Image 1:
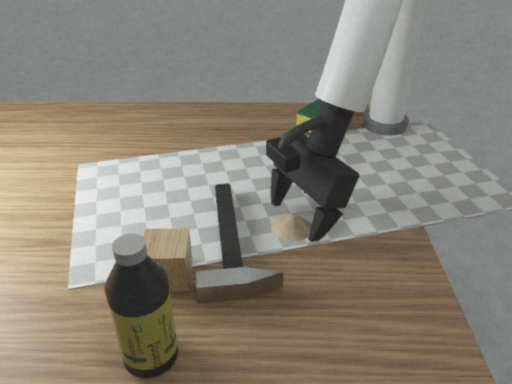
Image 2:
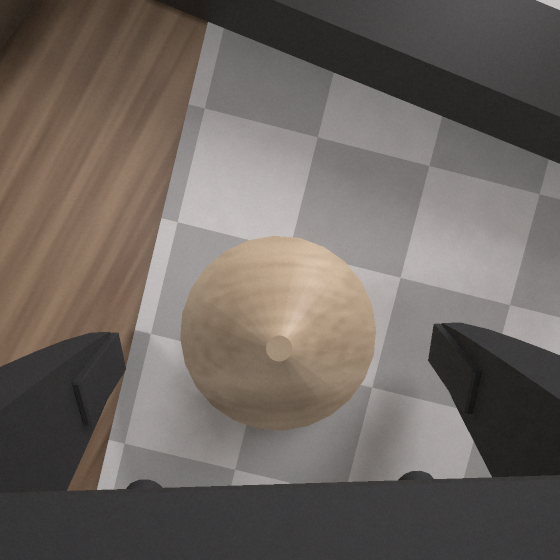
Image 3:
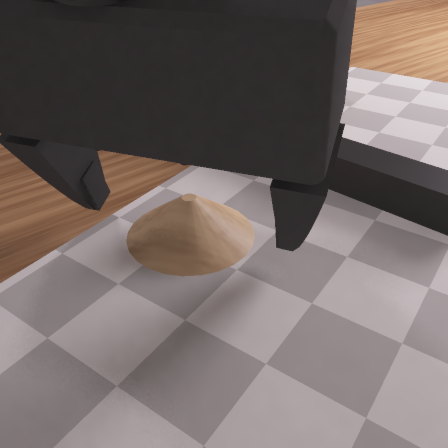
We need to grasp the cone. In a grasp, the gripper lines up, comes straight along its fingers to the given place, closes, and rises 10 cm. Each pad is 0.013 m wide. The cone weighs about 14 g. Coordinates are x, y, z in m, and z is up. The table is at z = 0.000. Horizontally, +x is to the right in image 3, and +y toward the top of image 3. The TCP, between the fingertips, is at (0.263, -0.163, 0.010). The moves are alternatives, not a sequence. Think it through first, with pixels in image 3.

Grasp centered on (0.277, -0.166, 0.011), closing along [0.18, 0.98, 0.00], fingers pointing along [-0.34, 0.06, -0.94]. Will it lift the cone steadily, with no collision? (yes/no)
Open fingertips: (196, 282) and (233, 174)
Their height above the table: 0.011 m
Way in: clear.
The fingers overlap it by 0.003 m from their tips.
They meet a corner or a slope.
That's too steep for friction to hold.
Answer: no

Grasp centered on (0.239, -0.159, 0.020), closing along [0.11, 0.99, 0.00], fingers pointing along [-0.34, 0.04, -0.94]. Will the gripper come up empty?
Open fingertips: (105, 255) and (157, 154)
Their height above the table: 0.020 m
Way in: clear.
Between the pads: nothing. They close 0.009 m to the side of it.
Answer: Yes.

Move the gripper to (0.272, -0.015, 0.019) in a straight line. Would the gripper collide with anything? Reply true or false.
Path of the gripper's tip: (187, 218) to (212, 93)
Height above the table: 0.010 m to 0.019 m
After 0.076 m, a finger hits the hammer at (292, 141).
Answer: true

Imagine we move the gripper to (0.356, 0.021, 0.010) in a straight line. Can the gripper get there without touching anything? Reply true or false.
Path of the gripper's tip: (187, 218) to (318, 89)
Height above the table: 0.010 m to 0.010 m
After 0.061 m, a finger hits the hammer at (343, 158).
Answer: false

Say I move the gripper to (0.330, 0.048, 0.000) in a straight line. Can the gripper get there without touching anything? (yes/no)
Path of the gripper's tip: (187, 218) to (282, 91)
Height above the table: 0.010 m to 0.000 m
After 0.064 m, a finger hits the hammer at (326, 157).
Answer: no
